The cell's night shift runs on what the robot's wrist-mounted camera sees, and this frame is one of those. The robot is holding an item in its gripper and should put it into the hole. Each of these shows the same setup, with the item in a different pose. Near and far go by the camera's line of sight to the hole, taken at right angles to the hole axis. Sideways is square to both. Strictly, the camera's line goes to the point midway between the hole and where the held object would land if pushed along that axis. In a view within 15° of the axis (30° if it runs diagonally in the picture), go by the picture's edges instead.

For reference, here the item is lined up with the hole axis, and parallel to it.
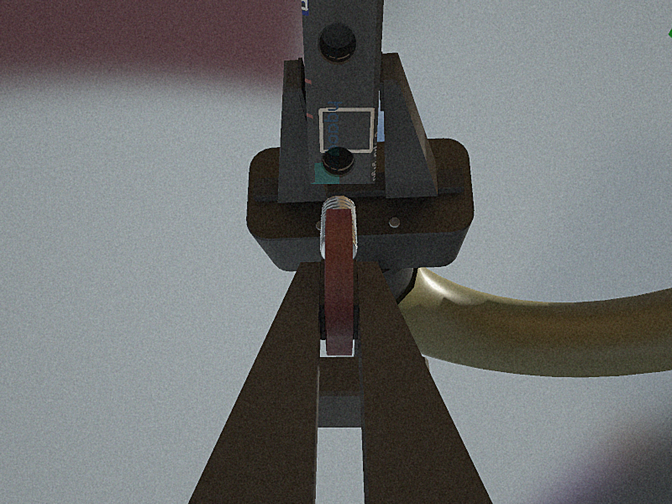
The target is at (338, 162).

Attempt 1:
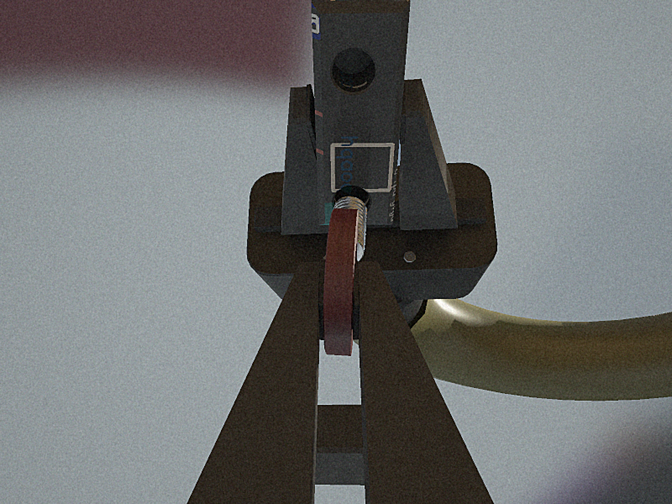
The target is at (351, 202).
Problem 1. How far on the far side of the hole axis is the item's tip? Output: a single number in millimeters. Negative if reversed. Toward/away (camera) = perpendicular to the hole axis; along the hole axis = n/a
1.4
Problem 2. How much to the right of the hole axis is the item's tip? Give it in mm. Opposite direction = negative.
-0.6

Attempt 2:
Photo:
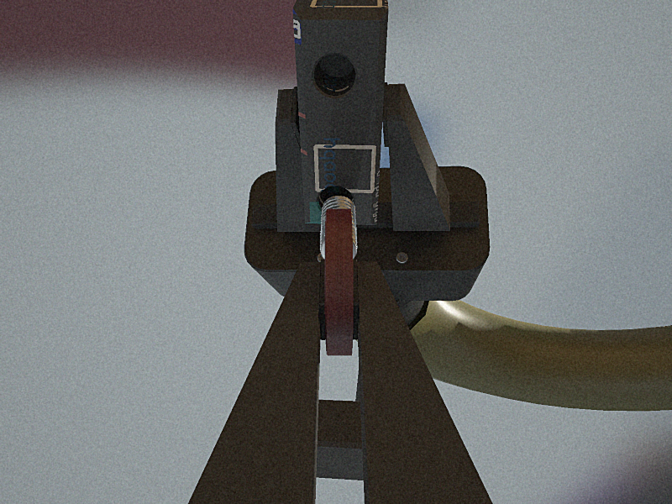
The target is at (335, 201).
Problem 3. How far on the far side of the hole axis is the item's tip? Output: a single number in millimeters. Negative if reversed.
-1.2
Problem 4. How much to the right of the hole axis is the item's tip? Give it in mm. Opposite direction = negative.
1.0

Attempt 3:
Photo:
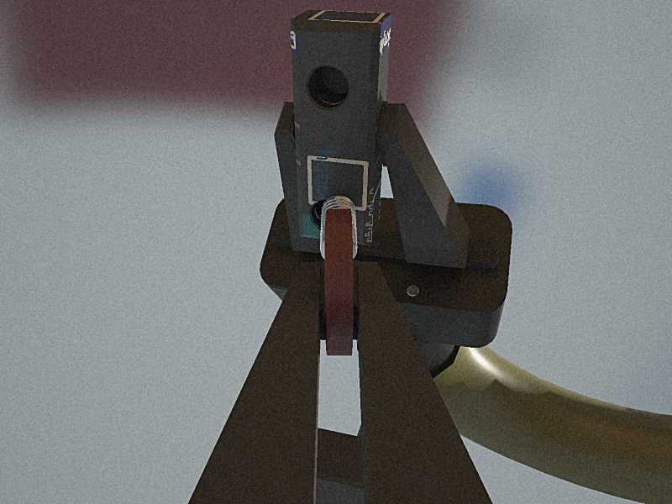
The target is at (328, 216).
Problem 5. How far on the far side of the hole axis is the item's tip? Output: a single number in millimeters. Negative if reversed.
-4.9
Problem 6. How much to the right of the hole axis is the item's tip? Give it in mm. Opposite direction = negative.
1.7

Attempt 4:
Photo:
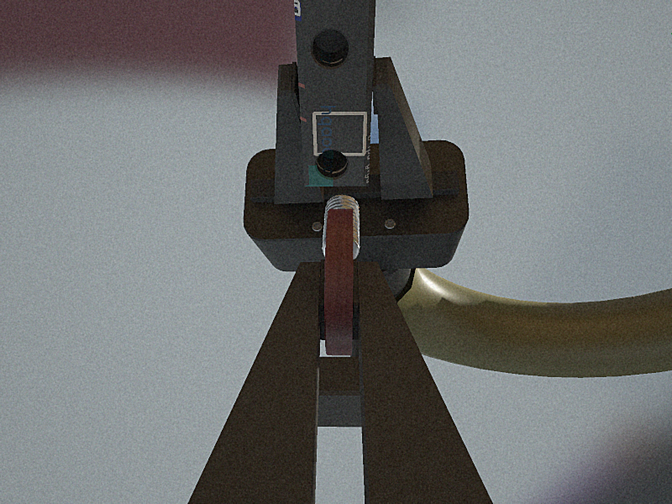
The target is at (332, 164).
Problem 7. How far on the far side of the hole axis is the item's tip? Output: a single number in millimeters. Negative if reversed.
-2.2
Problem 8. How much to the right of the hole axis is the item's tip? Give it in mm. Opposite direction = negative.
3.3

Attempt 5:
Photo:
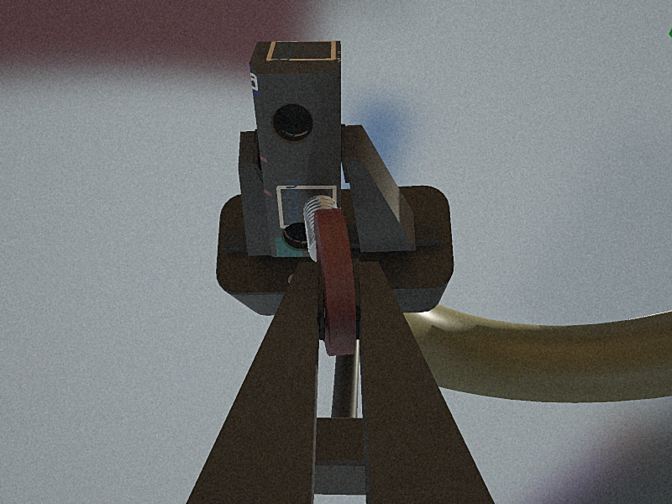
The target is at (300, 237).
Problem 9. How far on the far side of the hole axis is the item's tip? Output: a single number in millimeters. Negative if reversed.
-13.7
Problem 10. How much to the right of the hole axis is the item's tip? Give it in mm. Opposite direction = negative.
5.3
